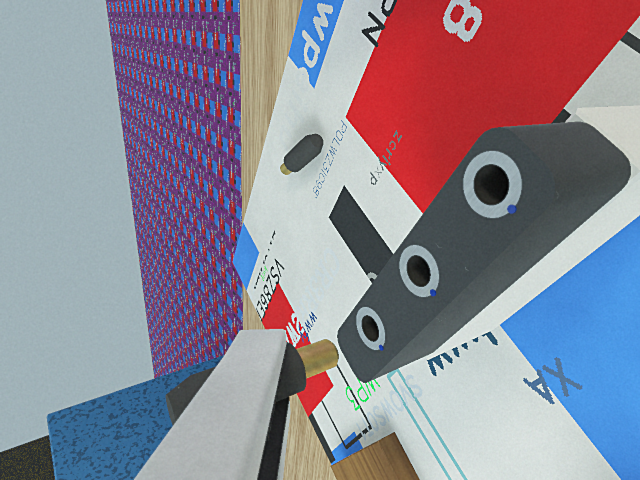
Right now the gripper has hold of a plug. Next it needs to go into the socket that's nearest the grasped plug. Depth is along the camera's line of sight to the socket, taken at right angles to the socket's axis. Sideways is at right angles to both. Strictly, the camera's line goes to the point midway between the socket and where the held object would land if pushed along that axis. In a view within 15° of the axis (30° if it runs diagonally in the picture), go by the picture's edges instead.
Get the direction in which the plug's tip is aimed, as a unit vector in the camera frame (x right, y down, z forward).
[0.85, -0.20, 0.49]
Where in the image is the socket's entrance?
(370,328)
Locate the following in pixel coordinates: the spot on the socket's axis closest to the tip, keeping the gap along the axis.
(324,345)
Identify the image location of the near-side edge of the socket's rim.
(377,325)
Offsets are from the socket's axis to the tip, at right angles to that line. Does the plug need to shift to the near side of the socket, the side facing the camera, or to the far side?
far
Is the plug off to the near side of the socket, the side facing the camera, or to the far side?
near
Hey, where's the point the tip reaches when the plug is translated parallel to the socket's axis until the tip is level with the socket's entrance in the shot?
(379,333)
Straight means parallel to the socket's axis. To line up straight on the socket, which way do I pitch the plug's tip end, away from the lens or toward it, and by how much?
Away from the lens, 2°
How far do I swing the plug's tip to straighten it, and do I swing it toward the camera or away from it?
2°, away from the camera
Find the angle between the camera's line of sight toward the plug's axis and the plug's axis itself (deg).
63°
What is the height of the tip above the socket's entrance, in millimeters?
19.0 mm
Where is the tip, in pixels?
(333,351)
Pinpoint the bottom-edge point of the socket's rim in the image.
(375,341)
